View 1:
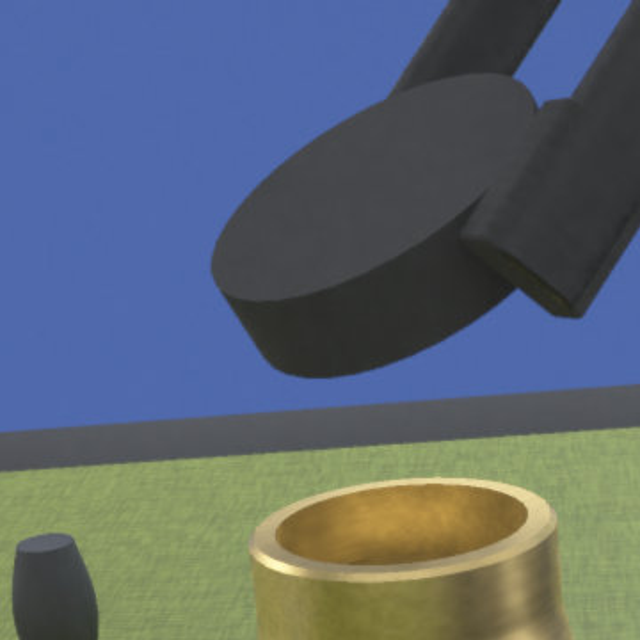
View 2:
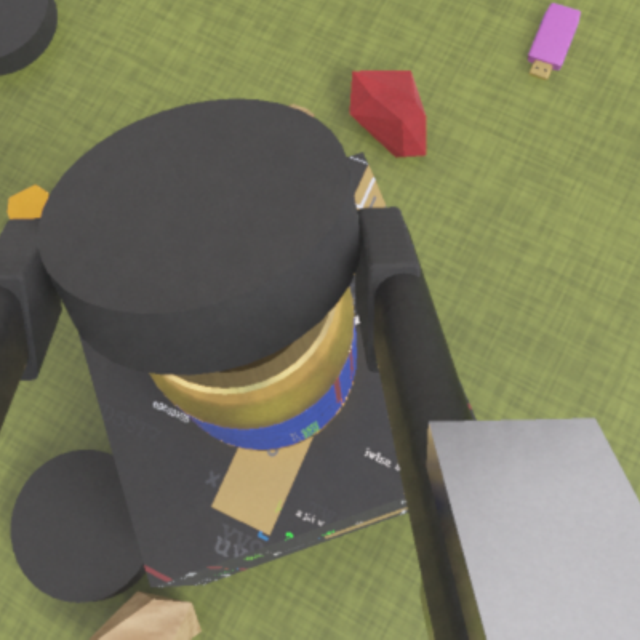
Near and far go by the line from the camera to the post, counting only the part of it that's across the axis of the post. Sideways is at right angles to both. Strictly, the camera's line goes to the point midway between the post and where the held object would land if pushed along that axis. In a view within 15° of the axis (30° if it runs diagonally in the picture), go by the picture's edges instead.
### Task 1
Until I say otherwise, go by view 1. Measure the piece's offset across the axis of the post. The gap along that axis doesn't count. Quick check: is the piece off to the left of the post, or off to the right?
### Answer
It's off to the right.
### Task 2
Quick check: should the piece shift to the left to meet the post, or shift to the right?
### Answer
It should shift to the left.
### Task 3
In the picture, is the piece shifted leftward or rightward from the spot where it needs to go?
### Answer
It's shifted rightward.
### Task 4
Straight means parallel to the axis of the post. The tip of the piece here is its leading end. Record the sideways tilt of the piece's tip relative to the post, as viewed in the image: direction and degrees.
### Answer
Right, 22°
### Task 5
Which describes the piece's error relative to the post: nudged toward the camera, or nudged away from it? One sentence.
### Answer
It's nudged away from the camera.
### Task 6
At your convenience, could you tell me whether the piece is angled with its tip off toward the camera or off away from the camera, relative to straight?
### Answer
Away
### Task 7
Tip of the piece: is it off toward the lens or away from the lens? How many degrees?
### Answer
Away from the lens, 18°
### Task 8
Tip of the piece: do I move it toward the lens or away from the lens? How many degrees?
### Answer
Toward the lens, 18°
